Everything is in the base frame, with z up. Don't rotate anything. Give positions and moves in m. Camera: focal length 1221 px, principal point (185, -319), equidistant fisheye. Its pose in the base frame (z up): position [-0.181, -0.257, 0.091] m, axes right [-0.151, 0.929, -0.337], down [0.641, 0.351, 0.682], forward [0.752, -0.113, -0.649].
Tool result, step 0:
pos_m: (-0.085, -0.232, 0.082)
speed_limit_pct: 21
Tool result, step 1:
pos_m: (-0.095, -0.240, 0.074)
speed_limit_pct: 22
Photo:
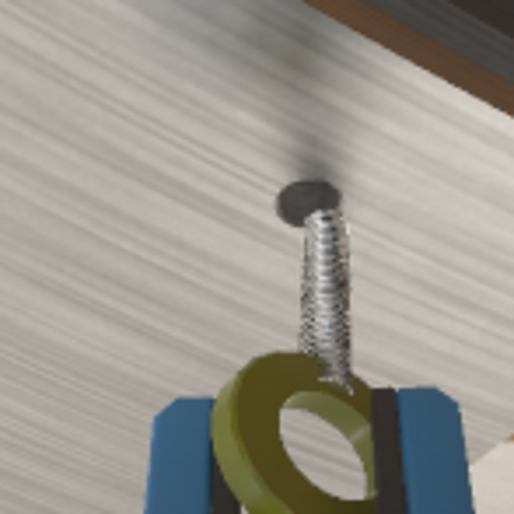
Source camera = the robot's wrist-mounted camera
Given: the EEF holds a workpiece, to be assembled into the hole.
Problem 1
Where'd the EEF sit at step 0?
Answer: (-0.085, -0.232, 0.082)
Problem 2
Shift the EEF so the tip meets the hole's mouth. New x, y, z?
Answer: (-0.096, -0.242, 0.073)
